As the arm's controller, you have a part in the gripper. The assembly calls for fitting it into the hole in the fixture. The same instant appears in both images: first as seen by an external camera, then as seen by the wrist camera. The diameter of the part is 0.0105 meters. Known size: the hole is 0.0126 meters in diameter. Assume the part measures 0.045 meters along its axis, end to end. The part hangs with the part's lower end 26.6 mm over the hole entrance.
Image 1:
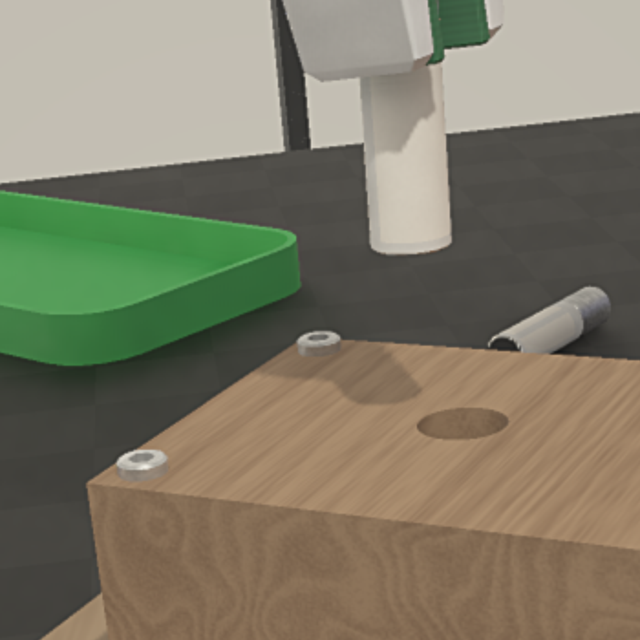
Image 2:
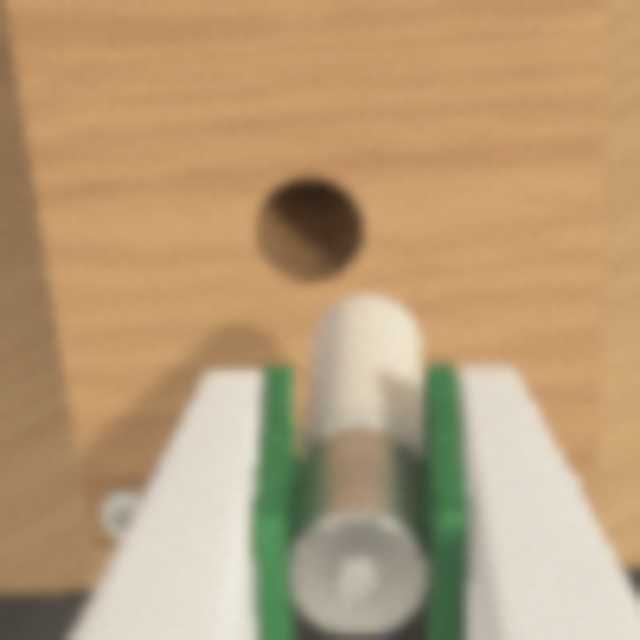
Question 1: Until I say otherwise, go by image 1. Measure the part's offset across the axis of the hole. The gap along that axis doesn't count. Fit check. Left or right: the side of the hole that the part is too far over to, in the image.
Left
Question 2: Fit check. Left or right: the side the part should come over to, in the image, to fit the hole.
Right
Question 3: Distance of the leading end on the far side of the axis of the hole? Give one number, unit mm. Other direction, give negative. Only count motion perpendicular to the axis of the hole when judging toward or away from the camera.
-4
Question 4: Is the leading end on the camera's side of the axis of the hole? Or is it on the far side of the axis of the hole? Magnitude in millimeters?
camera's side, 4 mm
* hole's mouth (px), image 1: [462, 423]
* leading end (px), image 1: [411, 246]
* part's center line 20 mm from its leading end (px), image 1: [401, 93]
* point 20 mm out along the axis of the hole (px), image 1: [453, 283]
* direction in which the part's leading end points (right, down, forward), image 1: [0.08, 0.94, 0.32]
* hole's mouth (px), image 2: [309, 230]
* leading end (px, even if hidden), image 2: [366, 343]
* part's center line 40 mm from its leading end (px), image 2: [358, 550]
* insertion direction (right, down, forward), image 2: [0.05, -0.47, 0.88]
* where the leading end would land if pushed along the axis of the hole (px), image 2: [364, 252]
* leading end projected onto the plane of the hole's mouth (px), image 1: [424, 436]
